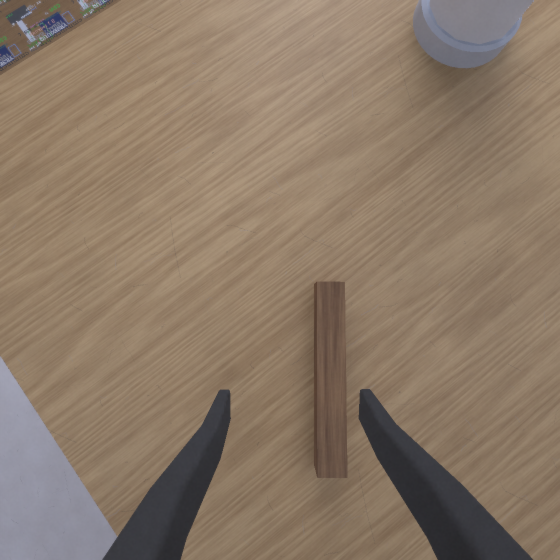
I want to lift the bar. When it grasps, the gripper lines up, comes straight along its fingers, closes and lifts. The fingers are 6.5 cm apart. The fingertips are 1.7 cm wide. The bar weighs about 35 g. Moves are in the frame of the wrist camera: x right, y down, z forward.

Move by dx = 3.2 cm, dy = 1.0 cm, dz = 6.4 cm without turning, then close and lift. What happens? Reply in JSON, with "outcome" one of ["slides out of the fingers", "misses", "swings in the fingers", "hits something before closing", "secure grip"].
{"outcome": "misses"}
